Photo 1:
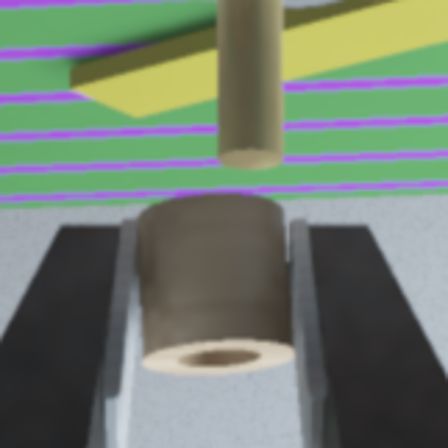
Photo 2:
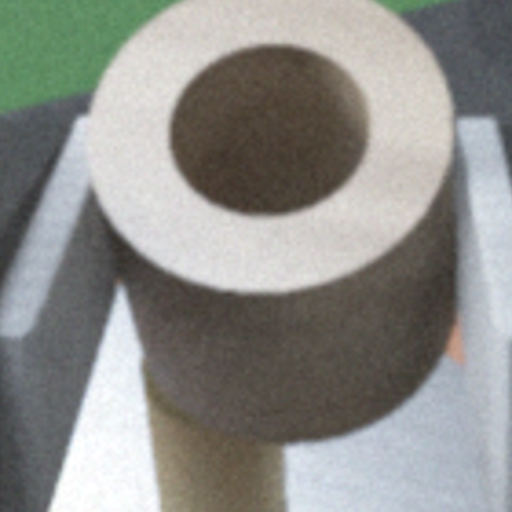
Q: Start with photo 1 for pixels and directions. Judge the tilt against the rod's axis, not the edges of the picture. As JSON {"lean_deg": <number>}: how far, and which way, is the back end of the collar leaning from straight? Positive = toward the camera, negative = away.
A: {"lean_deg": 2}

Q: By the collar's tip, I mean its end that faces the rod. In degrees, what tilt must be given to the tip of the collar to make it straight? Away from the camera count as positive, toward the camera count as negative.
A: -2°

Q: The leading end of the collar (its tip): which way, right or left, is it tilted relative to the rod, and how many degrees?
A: Left, 3°

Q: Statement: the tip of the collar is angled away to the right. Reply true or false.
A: false

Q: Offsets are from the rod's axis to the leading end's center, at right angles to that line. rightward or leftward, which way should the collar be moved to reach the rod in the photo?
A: rightward
